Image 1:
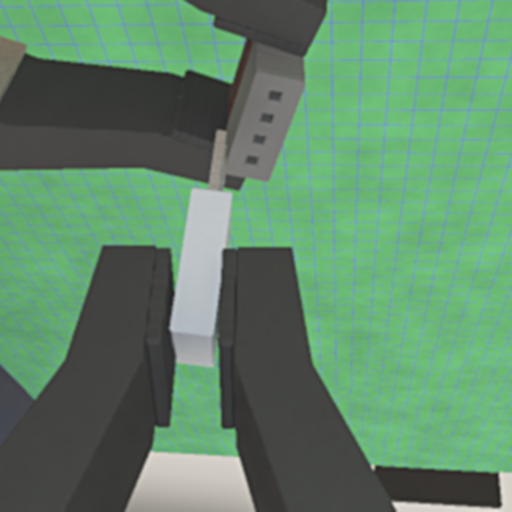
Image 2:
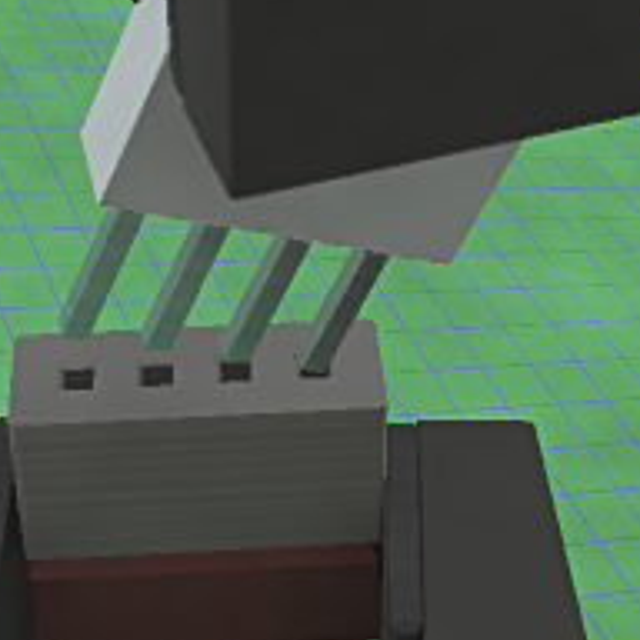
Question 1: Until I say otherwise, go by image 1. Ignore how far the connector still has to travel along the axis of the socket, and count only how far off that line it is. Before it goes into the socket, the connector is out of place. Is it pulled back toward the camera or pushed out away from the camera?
Pulled back
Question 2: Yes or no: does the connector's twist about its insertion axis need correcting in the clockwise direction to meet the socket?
Yes
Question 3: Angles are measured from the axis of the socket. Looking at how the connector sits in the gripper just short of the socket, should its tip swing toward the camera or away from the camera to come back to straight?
Its tip should swing 23° away from the camera.
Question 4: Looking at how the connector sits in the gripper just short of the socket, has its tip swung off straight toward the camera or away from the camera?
Its tip has swung 23° toward the camera.
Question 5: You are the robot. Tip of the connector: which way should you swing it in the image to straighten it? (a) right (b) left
b
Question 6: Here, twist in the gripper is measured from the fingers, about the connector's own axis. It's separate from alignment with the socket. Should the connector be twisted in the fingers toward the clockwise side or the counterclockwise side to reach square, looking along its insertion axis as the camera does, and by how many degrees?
the counterclockwise side, 2 degrees
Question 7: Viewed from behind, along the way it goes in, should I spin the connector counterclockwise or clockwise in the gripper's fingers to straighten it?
counterclockwise
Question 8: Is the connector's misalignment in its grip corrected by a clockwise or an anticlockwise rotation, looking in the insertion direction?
Anticlockwise
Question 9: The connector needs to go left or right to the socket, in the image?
Right
